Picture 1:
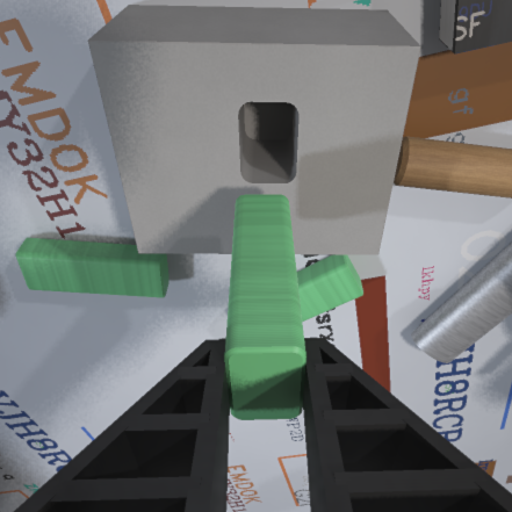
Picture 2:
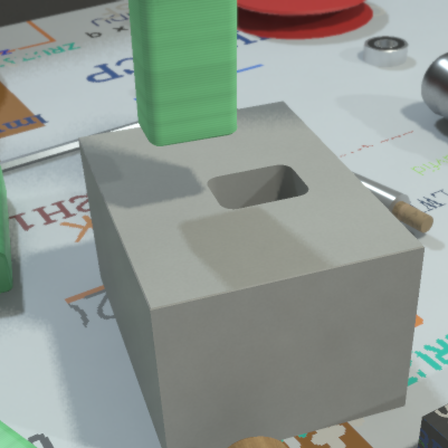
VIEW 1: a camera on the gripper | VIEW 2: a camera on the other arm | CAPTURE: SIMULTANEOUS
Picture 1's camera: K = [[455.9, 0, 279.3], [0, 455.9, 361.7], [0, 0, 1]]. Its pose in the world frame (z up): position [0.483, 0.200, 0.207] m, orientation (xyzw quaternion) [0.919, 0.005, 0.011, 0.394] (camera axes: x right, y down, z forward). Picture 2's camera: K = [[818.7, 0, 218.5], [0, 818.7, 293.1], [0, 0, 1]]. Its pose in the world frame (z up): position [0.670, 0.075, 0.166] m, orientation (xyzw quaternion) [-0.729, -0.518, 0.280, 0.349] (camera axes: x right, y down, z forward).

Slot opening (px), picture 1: [268, 145]
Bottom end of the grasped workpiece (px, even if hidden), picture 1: [262, 227]
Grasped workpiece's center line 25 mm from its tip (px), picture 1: [263, 271]
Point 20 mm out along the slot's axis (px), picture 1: [268, 172]
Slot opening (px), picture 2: [257, 186]
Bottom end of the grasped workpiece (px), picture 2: [187, 128]
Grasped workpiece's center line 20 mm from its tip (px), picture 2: [184, 52]
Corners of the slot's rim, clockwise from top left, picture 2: [203, 179], [287, 162], [313, 193], [224, 211]
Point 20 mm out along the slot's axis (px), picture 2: [255, 118]
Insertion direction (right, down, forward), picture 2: [0.05, 0.80, 0.60]
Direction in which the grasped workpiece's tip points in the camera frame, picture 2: [0.02, 0.79, 0.61]
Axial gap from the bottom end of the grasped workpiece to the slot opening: 20.0 mm
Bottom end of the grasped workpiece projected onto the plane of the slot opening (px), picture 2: [192, 195]
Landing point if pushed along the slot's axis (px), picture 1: [263, 198]
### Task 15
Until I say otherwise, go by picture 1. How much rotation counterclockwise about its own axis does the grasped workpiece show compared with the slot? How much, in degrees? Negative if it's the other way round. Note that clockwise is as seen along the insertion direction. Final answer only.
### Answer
1
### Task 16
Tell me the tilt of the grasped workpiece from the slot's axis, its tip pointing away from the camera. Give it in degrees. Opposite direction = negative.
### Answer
1
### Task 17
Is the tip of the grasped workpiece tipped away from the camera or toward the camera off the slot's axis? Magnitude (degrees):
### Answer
1 degree away
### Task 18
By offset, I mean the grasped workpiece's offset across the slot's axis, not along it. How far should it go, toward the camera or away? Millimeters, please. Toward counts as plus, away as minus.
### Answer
+18.2 mm
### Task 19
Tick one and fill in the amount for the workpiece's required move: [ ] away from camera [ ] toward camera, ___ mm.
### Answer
Toward camera, 18.2 mm
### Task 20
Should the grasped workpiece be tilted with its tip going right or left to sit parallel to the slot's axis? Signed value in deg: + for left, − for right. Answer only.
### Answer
-1
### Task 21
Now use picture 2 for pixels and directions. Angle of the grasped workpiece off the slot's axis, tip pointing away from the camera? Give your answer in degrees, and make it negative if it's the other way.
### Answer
1
